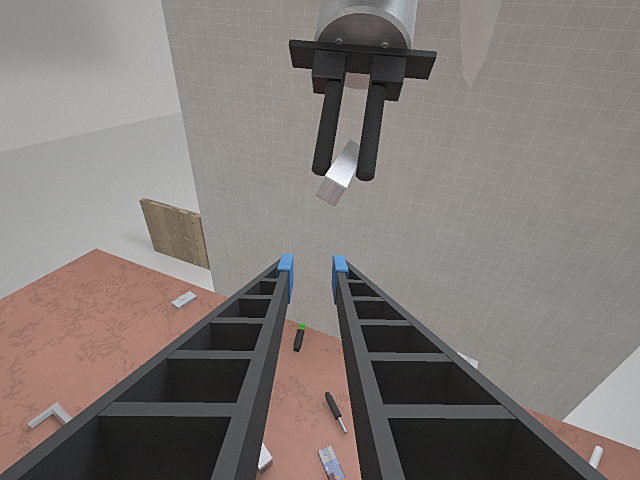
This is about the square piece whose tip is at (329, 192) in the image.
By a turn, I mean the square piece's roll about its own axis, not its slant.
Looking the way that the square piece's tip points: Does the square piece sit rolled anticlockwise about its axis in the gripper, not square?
Yes
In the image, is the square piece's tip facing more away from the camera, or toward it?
Toward
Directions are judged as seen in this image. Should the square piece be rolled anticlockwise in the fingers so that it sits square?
Yes
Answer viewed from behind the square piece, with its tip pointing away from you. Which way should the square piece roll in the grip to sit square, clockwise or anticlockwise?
Clockwise
